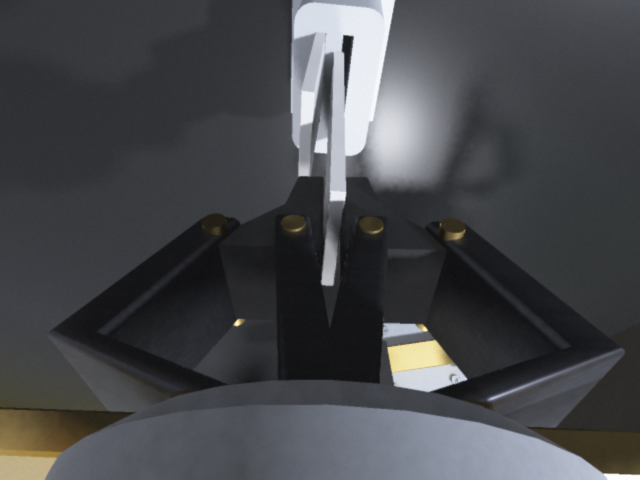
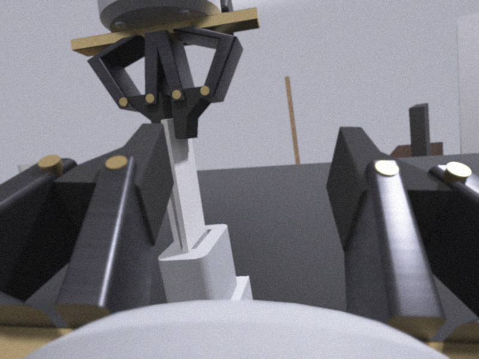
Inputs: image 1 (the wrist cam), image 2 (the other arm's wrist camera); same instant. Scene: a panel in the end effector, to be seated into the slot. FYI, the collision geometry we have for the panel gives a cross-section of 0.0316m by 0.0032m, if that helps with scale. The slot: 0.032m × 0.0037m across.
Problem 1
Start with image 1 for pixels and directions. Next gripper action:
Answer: Swing the panel's tail end 2.2° to the left, pivoting on its leading end. Shift the panel 0.25 cm to the right and 0.50 cm nearer to the camera. Then guide it straight in.
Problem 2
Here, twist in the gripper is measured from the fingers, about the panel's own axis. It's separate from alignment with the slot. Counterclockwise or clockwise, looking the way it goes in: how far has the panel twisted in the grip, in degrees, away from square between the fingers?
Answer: clockwise, 3.7 degrees
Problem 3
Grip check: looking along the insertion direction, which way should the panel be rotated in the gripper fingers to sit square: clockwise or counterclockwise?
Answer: Counterclockwise
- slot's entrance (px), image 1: (343,83)
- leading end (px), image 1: (334,97)
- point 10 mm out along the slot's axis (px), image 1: (342,95)
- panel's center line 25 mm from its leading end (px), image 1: (334,132)
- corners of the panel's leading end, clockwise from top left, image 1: (334,51), (343,52), (335,135), (327,134)
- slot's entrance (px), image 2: (202,238)
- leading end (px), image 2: (195,241)
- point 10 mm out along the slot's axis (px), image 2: (199,223)
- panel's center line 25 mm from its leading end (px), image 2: (189,201)
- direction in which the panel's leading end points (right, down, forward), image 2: [0.12, 0.97, 0.20]
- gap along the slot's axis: 0.04 cm
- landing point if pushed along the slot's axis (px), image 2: (195,241)
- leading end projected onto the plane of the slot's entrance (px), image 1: (335,96)
